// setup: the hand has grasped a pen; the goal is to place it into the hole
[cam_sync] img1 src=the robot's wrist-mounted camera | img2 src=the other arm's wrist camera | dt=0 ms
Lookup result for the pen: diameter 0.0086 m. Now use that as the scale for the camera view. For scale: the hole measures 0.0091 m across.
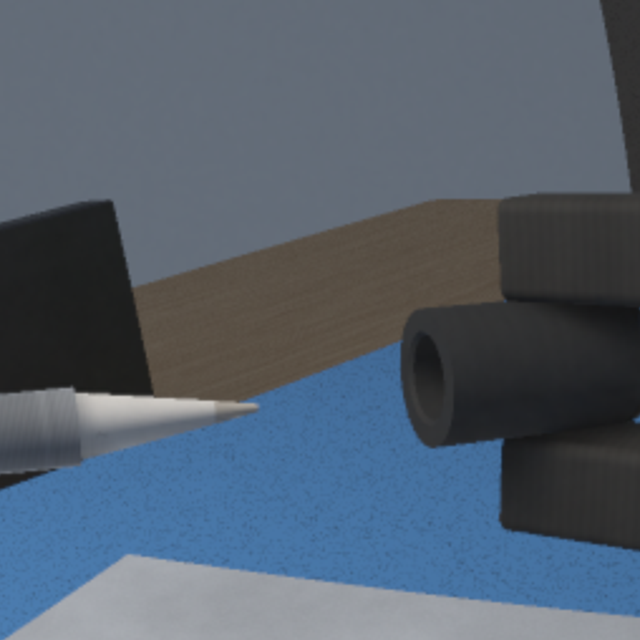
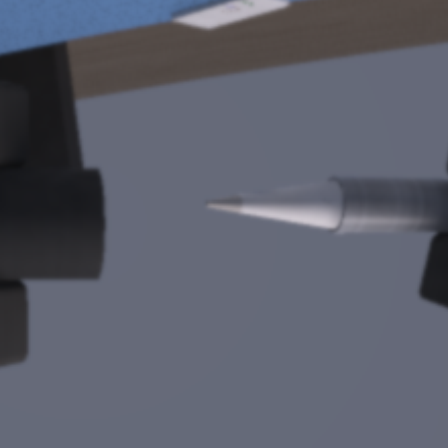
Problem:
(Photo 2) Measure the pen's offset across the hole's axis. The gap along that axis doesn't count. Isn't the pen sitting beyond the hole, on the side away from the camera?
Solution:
Yes
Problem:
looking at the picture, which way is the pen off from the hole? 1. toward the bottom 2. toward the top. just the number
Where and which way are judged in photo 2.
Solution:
2
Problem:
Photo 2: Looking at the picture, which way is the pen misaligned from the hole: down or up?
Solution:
Up
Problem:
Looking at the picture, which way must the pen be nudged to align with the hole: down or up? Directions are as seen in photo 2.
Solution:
Down
